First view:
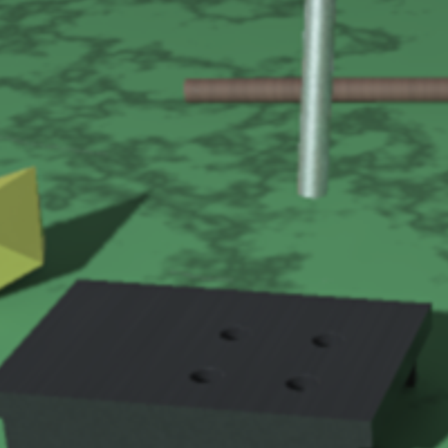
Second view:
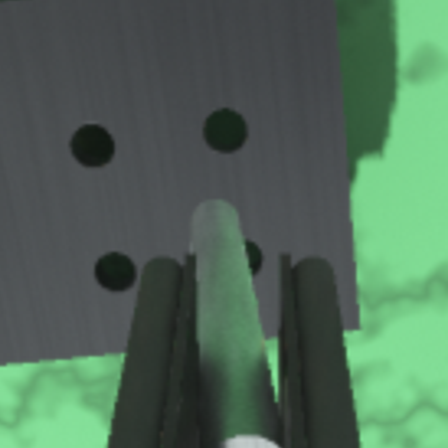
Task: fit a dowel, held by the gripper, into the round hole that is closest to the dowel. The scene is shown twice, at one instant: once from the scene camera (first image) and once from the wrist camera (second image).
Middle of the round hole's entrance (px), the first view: [327, 339]
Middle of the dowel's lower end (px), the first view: [312, 192]
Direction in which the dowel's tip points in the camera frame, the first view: [-0.09, 0.88, 0.47]
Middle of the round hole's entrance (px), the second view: [225, 131]
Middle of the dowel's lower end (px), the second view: [215, 223]
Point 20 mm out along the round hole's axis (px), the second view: [219, 164]
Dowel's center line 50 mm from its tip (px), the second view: [231, 360]
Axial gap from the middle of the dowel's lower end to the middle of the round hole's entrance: 35.3 mm
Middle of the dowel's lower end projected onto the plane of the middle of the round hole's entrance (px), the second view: [226, 153]
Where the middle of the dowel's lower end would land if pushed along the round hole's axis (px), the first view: [322, 346]

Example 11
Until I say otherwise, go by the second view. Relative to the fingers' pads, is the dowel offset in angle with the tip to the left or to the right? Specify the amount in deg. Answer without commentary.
Left, 3.3°

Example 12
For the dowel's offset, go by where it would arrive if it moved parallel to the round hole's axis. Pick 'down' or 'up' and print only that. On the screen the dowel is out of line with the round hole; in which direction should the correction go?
up

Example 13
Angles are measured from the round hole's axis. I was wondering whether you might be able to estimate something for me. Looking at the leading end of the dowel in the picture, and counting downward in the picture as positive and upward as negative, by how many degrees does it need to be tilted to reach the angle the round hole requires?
-4.1°

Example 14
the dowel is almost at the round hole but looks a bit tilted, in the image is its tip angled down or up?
its tip is angled down.

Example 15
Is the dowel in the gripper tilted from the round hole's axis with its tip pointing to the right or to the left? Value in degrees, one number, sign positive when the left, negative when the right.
4.5

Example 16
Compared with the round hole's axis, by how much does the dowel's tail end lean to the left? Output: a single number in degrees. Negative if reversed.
-4.5
